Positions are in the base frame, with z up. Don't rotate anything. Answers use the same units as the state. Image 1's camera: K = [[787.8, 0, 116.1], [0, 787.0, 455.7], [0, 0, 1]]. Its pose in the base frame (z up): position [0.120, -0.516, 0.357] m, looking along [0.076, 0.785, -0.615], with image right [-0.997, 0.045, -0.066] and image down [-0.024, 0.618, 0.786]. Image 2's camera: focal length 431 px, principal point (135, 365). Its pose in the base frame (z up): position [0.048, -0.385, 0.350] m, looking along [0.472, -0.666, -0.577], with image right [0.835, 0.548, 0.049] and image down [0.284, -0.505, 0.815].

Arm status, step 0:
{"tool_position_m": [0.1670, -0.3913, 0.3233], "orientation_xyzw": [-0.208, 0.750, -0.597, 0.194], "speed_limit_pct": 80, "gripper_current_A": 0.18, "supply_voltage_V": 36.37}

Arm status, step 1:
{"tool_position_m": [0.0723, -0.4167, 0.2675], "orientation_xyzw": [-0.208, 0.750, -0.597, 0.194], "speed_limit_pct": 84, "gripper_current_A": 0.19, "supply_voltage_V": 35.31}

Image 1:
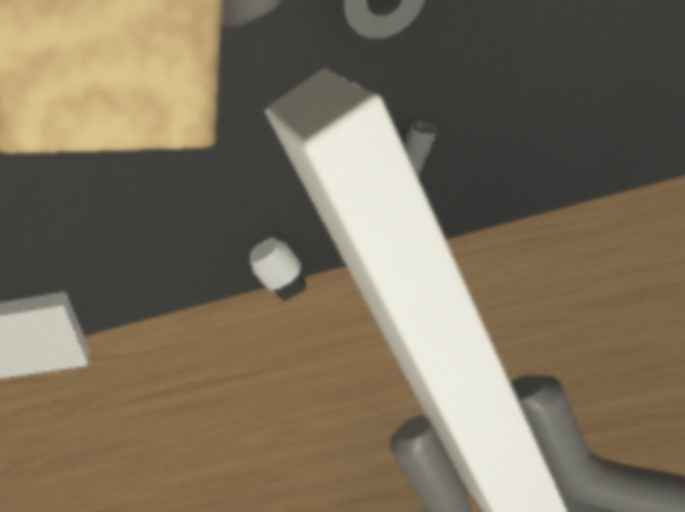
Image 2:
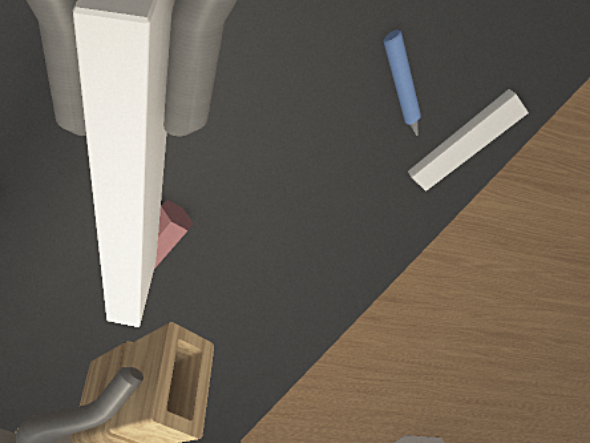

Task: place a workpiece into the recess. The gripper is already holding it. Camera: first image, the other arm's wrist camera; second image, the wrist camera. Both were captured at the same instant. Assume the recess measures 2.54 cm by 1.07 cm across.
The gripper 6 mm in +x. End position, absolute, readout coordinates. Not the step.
[0.0783, -0.4167, 0.2675]
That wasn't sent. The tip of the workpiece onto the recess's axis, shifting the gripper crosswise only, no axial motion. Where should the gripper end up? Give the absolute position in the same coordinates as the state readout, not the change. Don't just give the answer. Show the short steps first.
Now at [0.0723, -0.4167, 0.2675]
Move by [0.0256, -0.0060, 0.0200]
x: 0.0723 + 0.0256 = 0.0979
y: -0.4167 - 0.0060 = -0.4227
z: 0.2675 + 0.0200 = 0.2875
Answer: [0.0979, -0.4227, 0.2875]
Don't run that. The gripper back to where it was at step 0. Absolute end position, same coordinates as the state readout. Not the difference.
[0.1670, -0.3913, 0.3233]
